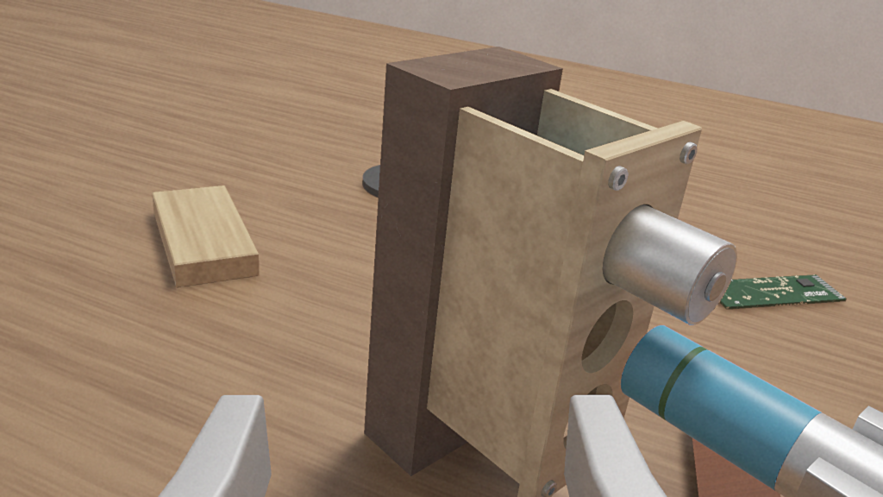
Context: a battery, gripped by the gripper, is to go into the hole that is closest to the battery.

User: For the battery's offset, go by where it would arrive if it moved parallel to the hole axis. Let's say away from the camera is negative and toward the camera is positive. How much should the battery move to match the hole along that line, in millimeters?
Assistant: +6.6 mm

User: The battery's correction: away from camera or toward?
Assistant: Toward the camera.
